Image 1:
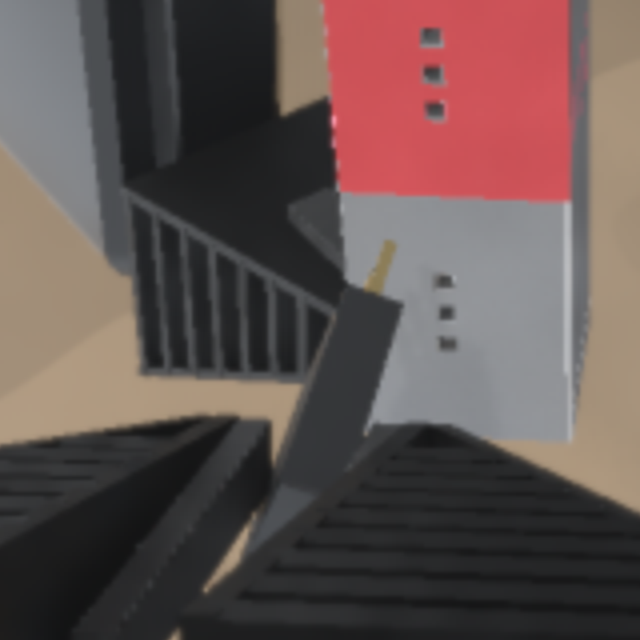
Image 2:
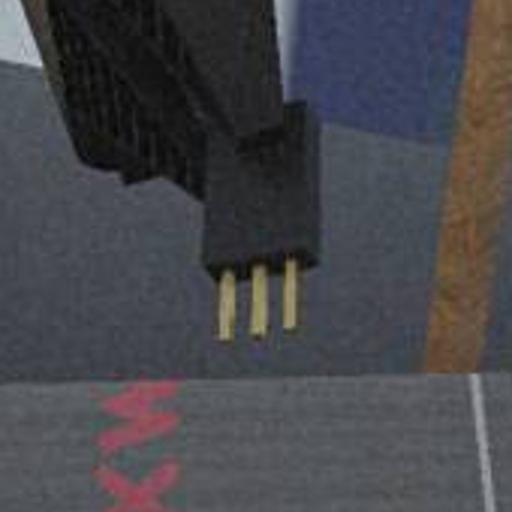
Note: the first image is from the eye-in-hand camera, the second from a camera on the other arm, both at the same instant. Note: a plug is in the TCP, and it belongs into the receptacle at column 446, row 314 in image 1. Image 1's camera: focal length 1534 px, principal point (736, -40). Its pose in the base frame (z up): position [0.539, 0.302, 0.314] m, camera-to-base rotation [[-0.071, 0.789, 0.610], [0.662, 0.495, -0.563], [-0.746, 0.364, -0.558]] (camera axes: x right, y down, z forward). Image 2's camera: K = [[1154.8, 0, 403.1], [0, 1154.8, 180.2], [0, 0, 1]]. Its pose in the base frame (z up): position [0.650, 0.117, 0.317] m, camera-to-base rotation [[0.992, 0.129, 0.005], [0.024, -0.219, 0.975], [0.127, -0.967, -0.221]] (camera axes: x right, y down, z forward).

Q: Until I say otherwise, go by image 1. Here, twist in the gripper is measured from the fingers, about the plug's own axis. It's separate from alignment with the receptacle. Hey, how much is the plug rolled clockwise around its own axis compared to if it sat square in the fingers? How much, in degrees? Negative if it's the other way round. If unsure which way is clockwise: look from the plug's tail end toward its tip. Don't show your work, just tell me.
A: 23.3
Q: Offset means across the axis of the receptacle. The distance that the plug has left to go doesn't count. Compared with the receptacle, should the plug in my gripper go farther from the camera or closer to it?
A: It should go farther from the camera.
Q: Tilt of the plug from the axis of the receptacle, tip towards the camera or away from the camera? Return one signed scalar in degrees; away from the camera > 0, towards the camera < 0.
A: -1.9
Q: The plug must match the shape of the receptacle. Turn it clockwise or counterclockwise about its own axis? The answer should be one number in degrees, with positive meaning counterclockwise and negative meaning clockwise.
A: 22.5
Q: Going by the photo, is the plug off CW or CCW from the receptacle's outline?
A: It's off 22.5° CW.
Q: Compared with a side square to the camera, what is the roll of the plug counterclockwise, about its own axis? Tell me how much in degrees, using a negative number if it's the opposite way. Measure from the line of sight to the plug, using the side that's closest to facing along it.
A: -4.6
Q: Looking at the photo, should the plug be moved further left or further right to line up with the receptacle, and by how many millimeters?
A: Further right, 6.6 mm
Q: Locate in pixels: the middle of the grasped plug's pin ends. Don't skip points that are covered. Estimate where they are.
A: (375, 275)
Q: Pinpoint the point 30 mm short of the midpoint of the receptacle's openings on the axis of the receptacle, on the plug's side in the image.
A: (368, 594)
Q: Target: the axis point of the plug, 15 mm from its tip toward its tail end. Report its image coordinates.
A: (329, 412)
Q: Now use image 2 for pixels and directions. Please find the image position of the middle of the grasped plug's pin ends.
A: (258, 335)
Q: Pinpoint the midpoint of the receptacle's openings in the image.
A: (352, 410)
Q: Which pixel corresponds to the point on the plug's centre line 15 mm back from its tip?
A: (262, 208)
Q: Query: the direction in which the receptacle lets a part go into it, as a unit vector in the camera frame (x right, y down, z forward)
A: [0.07, 0.83, -0.55]
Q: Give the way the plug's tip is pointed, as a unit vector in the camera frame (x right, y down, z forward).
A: [0.04, 0.83, -0.55]
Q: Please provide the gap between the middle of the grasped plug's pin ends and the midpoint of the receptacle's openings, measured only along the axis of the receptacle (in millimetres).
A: 6.5
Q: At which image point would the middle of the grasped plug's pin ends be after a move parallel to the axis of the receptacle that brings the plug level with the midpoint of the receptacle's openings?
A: (258, 396)
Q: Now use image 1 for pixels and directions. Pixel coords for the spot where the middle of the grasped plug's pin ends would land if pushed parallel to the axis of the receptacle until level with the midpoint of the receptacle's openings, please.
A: (392, 227)
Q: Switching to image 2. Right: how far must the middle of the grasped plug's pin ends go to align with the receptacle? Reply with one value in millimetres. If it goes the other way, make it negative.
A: 9.1
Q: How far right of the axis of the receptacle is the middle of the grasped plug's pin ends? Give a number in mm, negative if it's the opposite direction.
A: -9.1
